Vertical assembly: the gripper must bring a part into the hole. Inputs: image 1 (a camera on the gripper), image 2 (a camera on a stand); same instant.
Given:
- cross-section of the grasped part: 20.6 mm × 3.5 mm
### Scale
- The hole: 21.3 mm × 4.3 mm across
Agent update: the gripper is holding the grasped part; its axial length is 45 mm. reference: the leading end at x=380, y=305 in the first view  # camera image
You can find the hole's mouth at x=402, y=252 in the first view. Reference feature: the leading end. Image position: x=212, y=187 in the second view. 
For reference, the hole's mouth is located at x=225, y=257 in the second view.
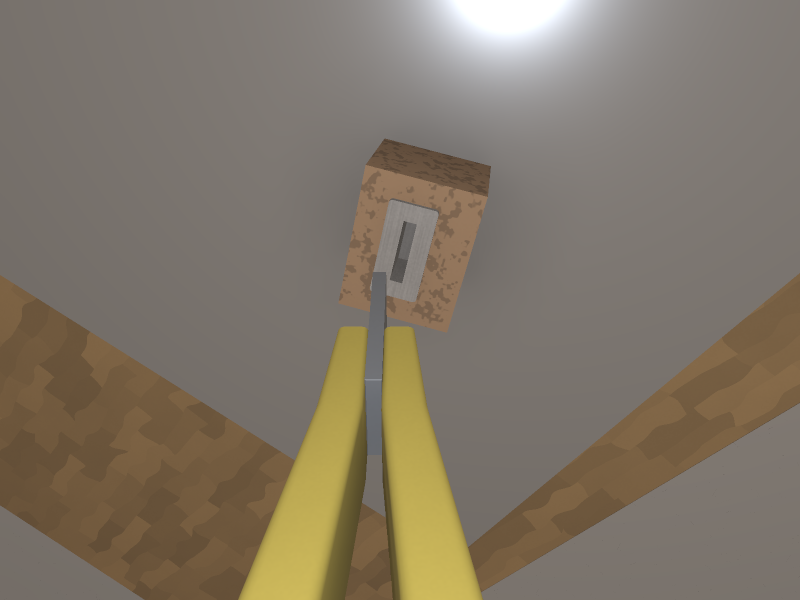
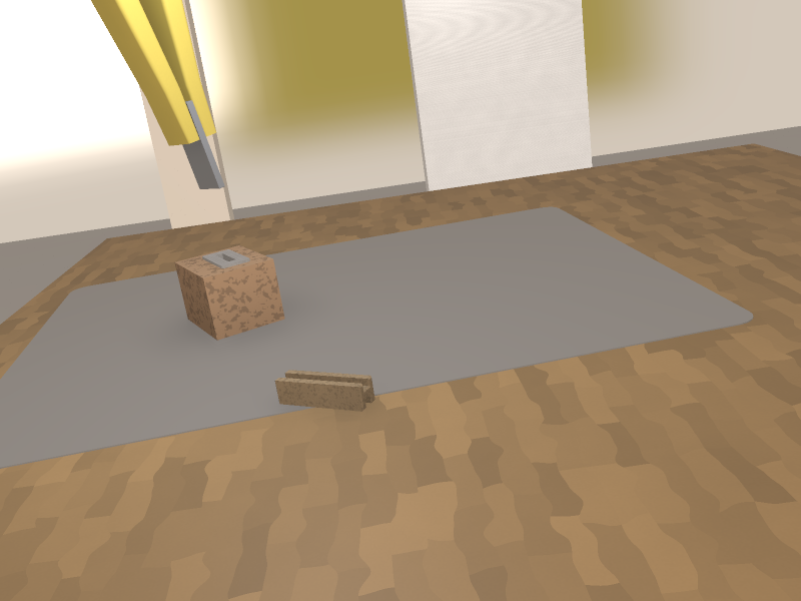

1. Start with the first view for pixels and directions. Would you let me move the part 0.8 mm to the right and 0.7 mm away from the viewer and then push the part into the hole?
No. Tilt the part's rear end 9 deg to the left, pivoting on its leading end. Turn it 12 deg clockwise, as seen from its rear end. Then make that move, and slide it straight in.
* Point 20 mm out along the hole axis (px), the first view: x=392, y=280
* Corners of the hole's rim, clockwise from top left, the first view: x=403, y=220, x=416, y=224, x=402, y=283, x=389, y=280
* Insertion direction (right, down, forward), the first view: [0.15, -0.46, 0.87]
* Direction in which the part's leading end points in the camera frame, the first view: [0.00, -0.51, 0.86]
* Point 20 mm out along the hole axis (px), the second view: x=217, y=221
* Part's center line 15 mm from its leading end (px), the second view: x=201, y=160
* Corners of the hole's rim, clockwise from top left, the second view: x=215, y=255, x=222, y=253, x=236, y=259, x=228, y=261
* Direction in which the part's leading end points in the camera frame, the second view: [0.28, 0.89, 0.37]
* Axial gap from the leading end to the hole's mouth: 37.9 mm
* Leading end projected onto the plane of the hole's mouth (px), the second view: x=227, y=257
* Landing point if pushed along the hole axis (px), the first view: x=401, y=250
